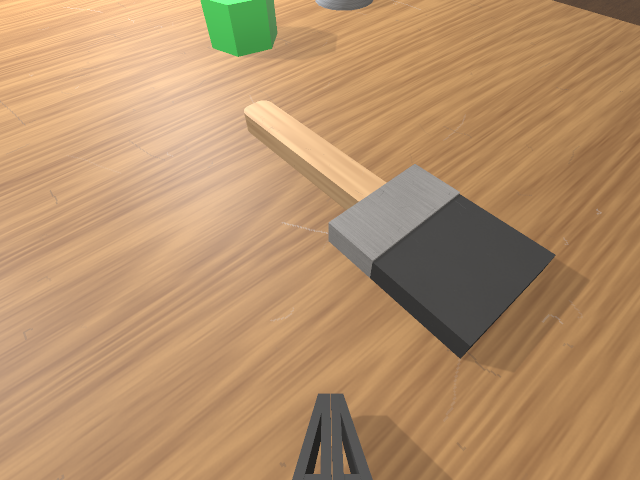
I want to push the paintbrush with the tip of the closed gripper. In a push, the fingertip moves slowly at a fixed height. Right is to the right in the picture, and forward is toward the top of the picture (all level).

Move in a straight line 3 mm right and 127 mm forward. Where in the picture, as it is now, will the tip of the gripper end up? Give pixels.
(332, 147)

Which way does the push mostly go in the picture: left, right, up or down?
up

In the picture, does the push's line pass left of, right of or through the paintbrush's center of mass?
Left of it

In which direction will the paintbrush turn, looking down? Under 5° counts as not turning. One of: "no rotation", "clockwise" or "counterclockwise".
clockwise
